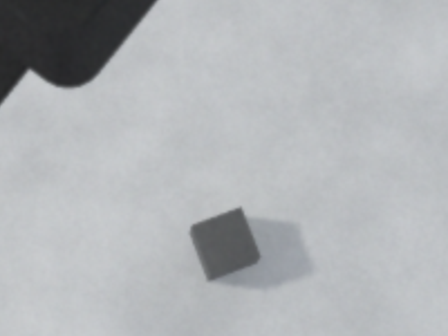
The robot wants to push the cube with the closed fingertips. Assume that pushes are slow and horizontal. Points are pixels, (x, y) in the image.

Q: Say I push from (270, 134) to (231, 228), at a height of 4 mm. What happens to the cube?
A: It slides along with almost no turn.
